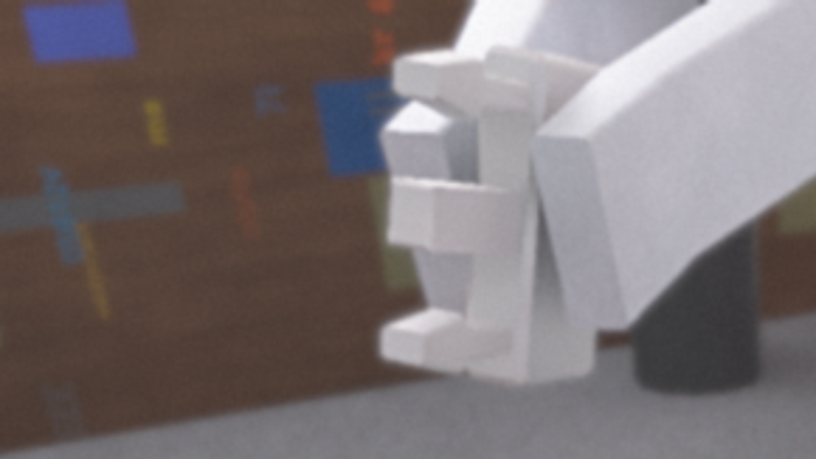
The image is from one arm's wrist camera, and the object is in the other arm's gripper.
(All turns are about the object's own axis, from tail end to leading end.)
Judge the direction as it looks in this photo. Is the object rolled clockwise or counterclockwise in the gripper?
Clockwise
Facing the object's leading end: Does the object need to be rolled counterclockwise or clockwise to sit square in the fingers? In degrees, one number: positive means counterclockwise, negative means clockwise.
7.1
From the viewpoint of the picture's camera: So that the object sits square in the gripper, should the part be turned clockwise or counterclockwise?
Counterclockwise
